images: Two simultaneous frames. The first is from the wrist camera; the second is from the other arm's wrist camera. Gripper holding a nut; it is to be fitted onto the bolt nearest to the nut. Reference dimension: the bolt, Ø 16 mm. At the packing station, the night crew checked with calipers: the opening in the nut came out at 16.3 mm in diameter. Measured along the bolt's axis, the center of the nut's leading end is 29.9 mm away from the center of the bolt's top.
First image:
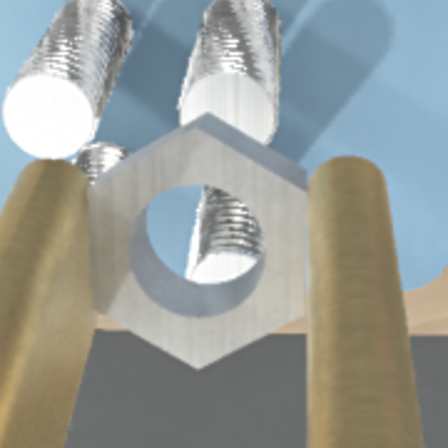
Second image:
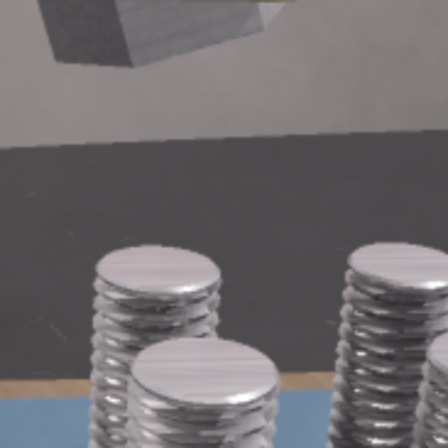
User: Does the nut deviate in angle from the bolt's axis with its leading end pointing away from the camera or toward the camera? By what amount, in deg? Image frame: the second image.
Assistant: away, 4°
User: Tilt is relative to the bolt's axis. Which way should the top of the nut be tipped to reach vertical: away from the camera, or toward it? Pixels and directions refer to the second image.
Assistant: away
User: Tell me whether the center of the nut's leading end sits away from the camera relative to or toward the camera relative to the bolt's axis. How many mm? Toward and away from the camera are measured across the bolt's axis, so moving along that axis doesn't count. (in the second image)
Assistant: toward, 0.3 mm
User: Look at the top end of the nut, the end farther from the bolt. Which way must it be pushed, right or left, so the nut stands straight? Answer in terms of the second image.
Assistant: Right
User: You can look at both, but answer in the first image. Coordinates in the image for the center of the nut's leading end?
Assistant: [207, 223]
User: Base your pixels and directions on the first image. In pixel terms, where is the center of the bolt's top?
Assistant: [227, 118]
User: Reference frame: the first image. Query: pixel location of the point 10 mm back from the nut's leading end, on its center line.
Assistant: [199, 244]
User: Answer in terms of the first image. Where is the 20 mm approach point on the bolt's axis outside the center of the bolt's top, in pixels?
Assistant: [217, 180]
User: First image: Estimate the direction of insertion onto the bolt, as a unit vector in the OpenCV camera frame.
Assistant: [0.00, -0.53, 0.85]
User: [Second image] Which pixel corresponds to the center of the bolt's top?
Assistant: [158, 266]
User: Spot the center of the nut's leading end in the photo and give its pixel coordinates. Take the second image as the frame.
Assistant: [177, 27]
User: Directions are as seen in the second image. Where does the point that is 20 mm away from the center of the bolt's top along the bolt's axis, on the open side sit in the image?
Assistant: [165, 108]
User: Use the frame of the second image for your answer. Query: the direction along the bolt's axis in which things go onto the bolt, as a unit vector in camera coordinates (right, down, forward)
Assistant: [-0.01, 0.94, 0.35]
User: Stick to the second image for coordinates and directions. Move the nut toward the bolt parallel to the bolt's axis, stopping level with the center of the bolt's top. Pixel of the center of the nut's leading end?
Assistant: [166, 267]
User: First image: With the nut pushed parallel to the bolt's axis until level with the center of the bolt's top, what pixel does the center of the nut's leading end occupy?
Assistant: [223, 123]
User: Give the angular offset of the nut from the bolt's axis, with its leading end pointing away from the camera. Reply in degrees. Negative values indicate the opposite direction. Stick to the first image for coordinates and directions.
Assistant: 17
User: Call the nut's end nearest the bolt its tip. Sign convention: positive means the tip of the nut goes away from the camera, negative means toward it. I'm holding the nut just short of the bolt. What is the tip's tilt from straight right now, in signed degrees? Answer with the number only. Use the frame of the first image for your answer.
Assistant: 17
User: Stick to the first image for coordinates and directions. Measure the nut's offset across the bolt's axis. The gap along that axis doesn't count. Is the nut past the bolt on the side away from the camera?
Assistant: Yes
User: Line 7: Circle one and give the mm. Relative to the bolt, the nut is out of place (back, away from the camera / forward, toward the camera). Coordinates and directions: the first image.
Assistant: Back, away from the camera, 0.9 mm
